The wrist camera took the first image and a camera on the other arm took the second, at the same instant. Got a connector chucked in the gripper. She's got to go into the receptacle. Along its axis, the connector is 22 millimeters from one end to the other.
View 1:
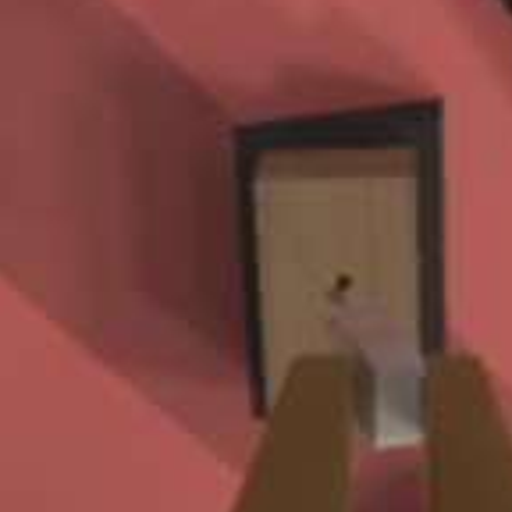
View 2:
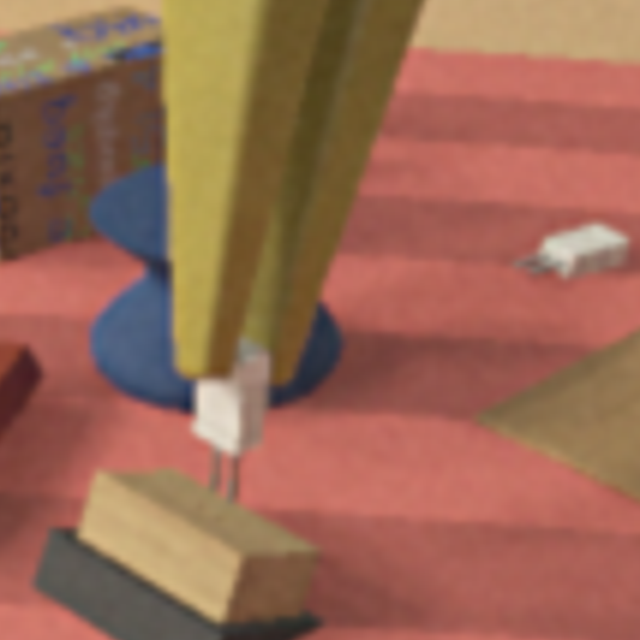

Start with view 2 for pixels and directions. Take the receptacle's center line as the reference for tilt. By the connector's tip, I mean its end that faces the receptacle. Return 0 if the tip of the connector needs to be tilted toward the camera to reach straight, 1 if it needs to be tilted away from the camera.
0

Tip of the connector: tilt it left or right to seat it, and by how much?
Left by 10°

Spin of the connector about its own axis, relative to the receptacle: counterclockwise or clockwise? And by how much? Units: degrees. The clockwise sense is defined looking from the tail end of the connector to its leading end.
2° clockwise

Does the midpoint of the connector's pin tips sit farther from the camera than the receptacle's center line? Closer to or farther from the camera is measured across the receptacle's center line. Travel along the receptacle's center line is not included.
Yes

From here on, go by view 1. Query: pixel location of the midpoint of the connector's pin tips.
x=332, y=309

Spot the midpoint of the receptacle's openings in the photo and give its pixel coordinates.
x=343, y=298

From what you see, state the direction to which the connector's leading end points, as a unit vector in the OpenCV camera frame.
[-0.28, -0.31, 0.91]

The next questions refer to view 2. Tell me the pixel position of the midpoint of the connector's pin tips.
x=223, y=495

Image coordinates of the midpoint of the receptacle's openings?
x=213, y=514

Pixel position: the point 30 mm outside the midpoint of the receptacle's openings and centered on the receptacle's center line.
x=276, y=303

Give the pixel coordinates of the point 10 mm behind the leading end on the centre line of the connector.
x=228, y=429

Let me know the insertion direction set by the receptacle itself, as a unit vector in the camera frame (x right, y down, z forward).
[-0.26, 0.88, 0.39]

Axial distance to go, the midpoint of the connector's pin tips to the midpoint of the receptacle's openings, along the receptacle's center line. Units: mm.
3 mm

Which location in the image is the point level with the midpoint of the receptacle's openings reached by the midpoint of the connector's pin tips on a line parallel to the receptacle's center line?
x=217, y=514

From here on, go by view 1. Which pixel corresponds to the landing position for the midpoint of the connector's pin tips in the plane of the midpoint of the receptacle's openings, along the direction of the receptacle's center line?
x=333, y=298

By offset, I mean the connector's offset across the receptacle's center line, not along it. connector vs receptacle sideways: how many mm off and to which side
1 mm, left

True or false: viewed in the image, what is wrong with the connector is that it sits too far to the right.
False
